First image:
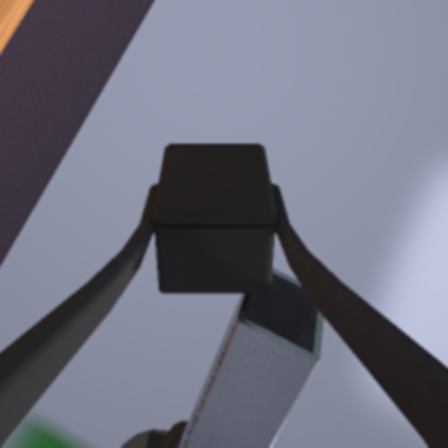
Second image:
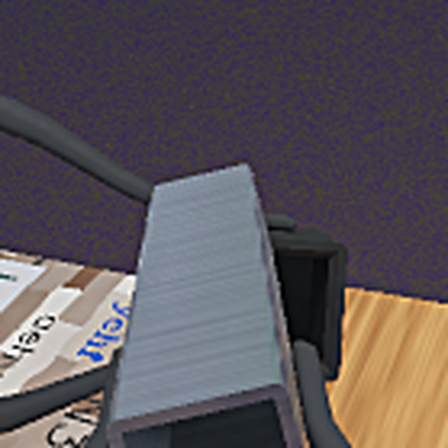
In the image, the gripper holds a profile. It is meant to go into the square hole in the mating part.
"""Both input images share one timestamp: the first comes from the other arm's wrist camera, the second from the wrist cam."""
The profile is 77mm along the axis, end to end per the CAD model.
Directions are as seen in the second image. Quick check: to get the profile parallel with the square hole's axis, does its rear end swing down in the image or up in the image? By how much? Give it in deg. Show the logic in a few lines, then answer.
Tip at (212, 221)
50 mm back along its center line: (214, 353)
If it were straight, that would be at (233, 259)
The difference has a component of 96.8 px down in the image
At about 7.26 px/mm, that's 96.8 / 7.26 = 13.3 mm
Its rear end leans asin(13.3 / 50) = 15° that way, so its tip points up in the image
=> up, 15°
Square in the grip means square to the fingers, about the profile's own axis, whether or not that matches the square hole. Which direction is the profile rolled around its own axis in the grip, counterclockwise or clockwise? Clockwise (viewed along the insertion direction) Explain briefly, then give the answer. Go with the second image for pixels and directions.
Across its tip, its midline runs from (163, 233) to (261, 209)
Square in the fingers, that would run from (162, 222) to (263, 220)
So it's rolled about 13° counterclockwise
=> counterclockwise
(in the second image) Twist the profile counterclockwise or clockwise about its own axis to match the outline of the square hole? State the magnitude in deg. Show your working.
Across its tip, its midline runs from (163, 233) to (261, 209)
Matched to the square hole, that would run from (162, 217) to (262, 225)
So it's rolled about 19° counterclockwise
=> clockwise, 19°
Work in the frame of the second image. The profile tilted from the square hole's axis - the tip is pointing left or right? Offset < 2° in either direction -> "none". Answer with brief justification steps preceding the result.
Tip at (212, 221)
50 mm back along its center line: (214, 353)
If it were straight, that would be at (233, 259)
The difference has a component of 17.9 px left
At about 7.18 px/mm, that's 17.9 / 7.18 = 2.5 mm
Its rear end leans asin(2.5 / 50) = 3° that way, so its tip points right
=> right
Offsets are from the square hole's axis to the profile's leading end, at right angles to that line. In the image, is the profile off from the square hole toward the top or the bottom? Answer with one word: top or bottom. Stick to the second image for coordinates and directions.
top
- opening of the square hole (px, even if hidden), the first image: (214, 247)
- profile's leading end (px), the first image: (284, 306)
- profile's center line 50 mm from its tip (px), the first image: (227, 427)
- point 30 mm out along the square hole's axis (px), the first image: (214, 321)
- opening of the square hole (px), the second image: (275, 308)
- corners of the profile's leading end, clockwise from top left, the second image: (150, 186), (249, 162), (273, 255), (176, 278)
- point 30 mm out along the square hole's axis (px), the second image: (299, 346)
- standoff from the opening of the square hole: 3.9 mm
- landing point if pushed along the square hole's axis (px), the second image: (211, 219)
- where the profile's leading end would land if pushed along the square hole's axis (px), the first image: (285, 295)
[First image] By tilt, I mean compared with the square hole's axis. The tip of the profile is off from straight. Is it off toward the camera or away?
away
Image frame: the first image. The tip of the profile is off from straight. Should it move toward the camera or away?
toward
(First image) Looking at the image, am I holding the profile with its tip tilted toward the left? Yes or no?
No
